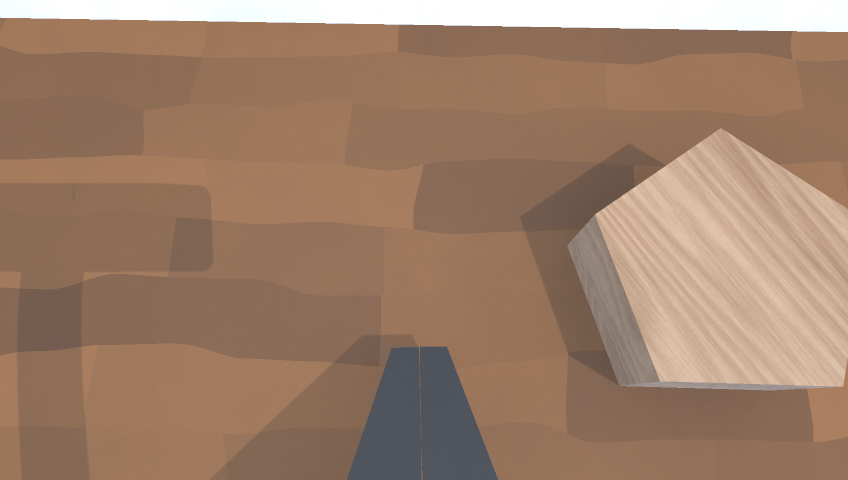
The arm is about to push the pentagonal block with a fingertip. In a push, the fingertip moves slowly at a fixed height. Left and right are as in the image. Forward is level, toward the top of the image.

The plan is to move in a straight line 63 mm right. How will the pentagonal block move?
It slides, and turns counterclockwise by about 20° (seen from above).
